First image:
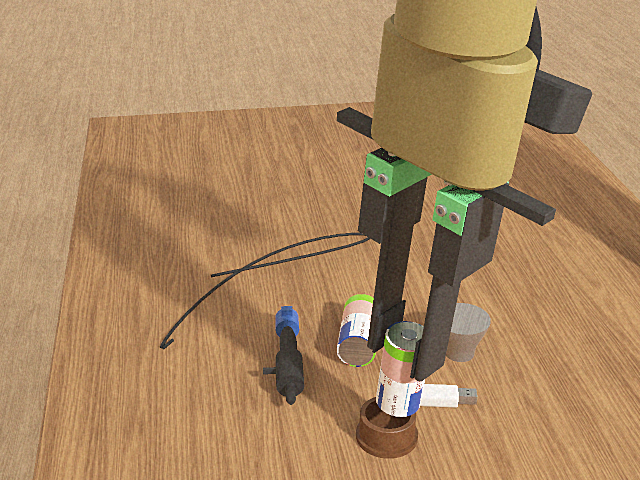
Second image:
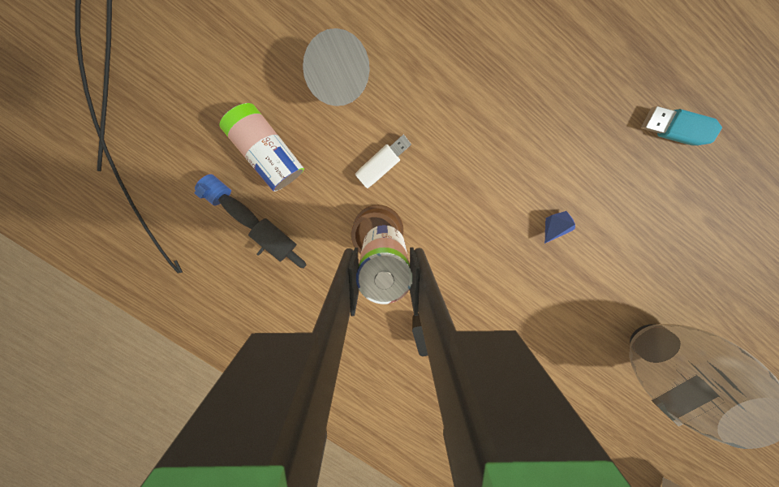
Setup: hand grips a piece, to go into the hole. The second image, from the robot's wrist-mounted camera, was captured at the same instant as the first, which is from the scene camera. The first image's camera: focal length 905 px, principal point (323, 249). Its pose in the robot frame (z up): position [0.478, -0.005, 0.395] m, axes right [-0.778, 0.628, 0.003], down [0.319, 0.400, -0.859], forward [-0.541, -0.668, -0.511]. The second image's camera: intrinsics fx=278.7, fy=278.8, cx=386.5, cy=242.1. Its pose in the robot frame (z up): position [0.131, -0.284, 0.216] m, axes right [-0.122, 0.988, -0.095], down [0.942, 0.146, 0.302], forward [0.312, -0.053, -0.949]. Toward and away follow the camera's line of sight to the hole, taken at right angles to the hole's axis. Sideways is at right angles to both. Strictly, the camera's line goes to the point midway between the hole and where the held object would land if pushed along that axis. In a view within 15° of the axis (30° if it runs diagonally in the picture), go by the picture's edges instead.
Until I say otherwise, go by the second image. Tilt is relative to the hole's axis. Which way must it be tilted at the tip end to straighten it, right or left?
right

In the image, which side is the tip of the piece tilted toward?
Left
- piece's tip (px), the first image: (397, 401)
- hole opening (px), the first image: (388, 413)
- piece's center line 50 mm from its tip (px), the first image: (409, 335)
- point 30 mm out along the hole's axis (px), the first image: (390, 373)
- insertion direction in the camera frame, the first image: [0.00, 0.86, 0.51]
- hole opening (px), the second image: (375, 236)
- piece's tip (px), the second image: (384, 245)
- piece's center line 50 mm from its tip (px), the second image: (384, 279)
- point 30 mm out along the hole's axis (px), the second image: (368, 251)
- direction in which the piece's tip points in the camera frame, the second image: [-0.01, -0.31, 0.95]
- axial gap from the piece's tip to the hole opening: 14.5 mm
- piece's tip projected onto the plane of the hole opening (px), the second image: (386, 238)
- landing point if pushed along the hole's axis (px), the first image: (396, 420)
